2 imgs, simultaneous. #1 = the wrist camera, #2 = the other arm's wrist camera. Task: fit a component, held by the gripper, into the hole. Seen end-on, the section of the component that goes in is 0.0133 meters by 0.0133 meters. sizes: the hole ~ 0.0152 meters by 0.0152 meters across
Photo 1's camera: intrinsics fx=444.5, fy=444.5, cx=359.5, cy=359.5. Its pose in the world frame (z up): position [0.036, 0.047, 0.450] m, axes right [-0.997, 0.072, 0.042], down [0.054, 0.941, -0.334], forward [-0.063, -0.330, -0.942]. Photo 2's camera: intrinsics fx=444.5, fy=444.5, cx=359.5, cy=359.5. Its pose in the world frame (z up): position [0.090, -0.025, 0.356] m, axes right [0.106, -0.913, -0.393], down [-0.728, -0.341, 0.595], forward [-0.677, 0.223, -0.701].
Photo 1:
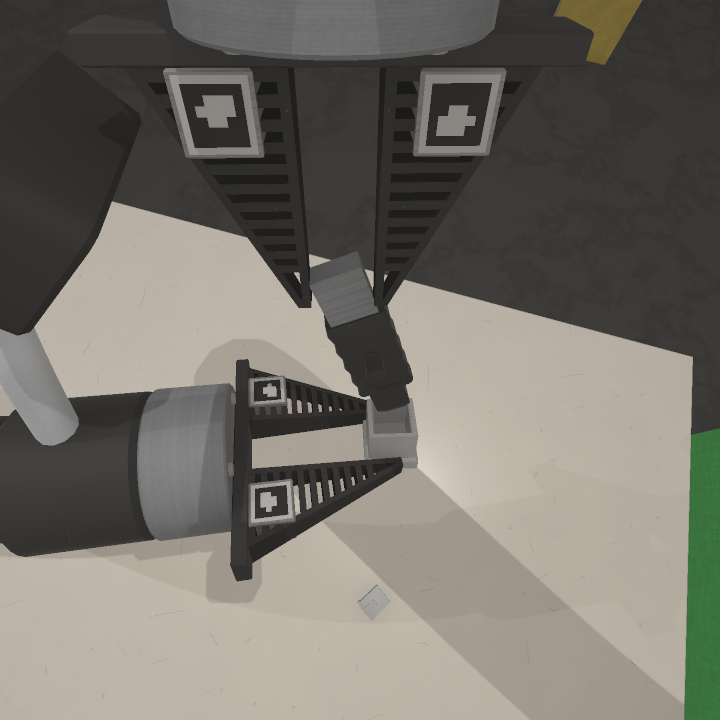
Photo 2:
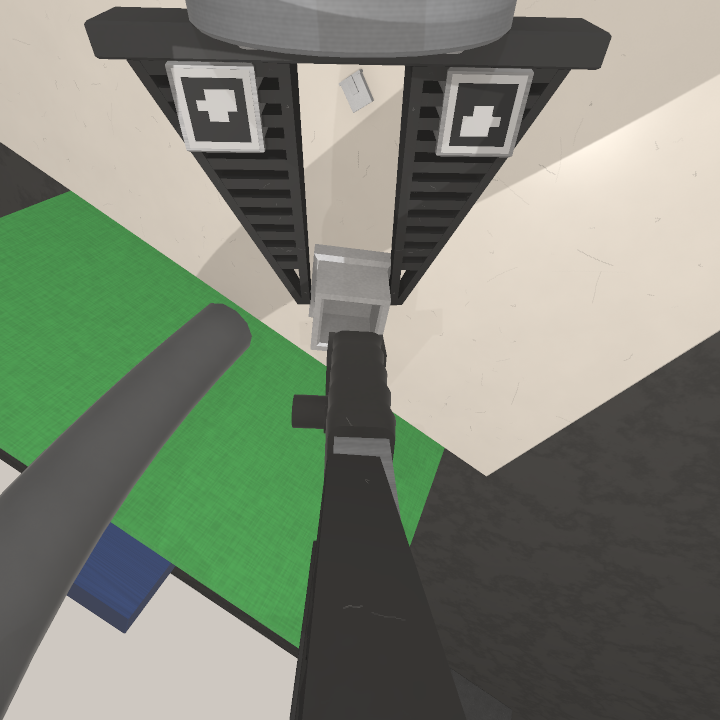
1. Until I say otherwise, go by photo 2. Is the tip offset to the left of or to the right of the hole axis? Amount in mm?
right, 1.4 mm
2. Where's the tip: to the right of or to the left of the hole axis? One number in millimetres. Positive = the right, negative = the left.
1.4
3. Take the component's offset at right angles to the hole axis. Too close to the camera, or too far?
Too far.
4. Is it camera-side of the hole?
No.
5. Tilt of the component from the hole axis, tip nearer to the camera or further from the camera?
further
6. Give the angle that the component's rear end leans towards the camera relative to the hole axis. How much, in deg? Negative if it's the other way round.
19
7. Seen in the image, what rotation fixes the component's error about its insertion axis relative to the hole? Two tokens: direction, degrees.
clockwise 4
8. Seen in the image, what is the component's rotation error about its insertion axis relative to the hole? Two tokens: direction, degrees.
anticlockwise 4
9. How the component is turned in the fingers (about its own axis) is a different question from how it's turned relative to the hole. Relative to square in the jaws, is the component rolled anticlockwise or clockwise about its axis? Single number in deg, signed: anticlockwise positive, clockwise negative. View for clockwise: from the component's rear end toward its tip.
5
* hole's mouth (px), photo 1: (391, 416)
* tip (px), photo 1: (394, 400)
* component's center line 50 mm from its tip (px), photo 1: (355, 316)
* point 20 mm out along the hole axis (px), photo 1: (394, 386)
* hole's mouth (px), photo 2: (348, 326)
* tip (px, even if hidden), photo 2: (354, 349)
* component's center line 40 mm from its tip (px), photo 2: (356, 435)
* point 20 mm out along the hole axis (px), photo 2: (349, 377)
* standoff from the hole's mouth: 8.9 mm
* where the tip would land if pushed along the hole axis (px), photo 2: (353, 328)
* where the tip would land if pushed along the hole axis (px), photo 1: (392, 414)
